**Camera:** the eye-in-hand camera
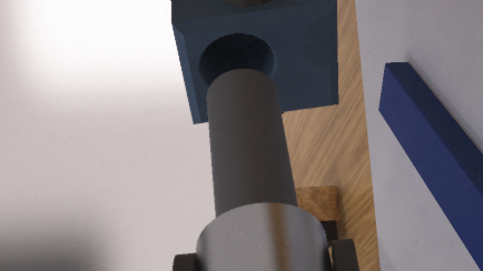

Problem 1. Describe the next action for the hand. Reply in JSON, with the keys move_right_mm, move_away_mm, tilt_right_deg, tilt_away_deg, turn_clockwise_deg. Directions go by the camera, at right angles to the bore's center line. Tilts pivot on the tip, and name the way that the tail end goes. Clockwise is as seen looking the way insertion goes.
{"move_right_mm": -0.1, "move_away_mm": 1.9, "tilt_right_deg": 0, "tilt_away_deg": 0, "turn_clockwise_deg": 0}
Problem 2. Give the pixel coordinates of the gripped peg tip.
(242, 97)
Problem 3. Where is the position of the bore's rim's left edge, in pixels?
(200, 70)
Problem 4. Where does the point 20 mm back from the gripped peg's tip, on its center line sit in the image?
(249, 157)
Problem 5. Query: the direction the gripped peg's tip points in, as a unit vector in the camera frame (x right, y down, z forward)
[-0.10, -0.72, 0.68]
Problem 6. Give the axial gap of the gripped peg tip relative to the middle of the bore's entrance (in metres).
0.0142
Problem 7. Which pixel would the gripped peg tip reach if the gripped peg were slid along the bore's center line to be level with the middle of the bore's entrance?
(237, 60)
